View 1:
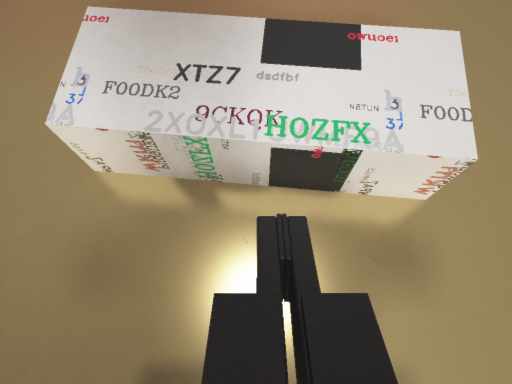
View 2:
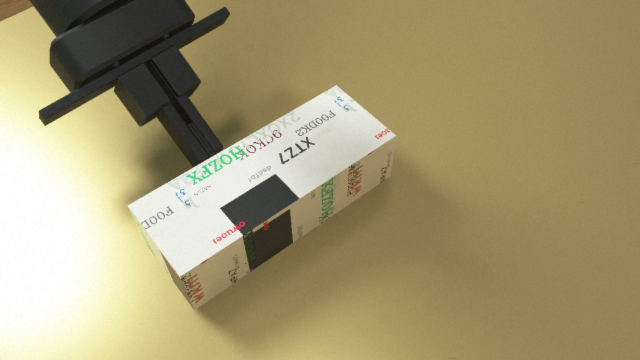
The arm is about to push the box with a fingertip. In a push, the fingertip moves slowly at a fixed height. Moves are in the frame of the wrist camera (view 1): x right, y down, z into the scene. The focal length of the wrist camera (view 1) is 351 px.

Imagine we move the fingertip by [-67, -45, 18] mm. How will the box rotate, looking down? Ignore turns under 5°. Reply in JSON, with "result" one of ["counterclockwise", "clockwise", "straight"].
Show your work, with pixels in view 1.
The push goes from [280, 234] to [123, 126].
In view 1, it goes mostly left.
The center of mass is at [262, 106]. Projected to the push's height, it's at [262, 120].
The push's line passes below the center of mass.
Pushing left, below the center of mass, turns it clockwise.
Answer: {"result": "clockwise"}

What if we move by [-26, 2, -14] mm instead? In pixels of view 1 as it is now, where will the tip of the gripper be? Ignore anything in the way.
[206, 245]

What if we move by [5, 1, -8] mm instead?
[295, 241]

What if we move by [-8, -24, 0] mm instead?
[258, 171]

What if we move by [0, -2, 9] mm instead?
[279, 227]
